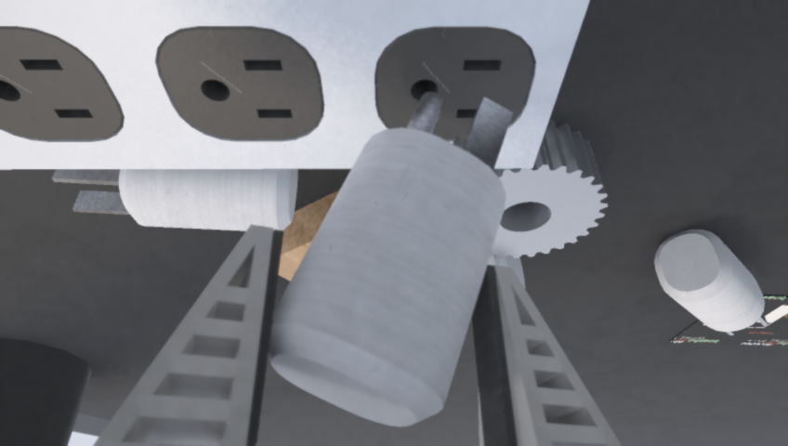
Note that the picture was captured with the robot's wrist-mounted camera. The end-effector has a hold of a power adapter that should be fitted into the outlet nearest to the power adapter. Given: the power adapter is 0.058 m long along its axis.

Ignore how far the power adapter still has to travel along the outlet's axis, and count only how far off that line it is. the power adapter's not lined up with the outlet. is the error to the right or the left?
to the right
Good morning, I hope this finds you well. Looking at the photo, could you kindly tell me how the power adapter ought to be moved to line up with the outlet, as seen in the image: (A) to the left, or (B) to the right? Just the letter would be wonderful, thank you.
A
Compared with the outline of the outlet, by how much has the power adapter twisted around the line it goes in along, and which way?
Clockwise, 19°.
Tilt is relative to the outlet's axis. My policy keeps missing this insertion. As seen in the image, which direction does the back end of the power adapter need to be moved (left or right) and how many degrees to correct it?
Right, 21 degrees
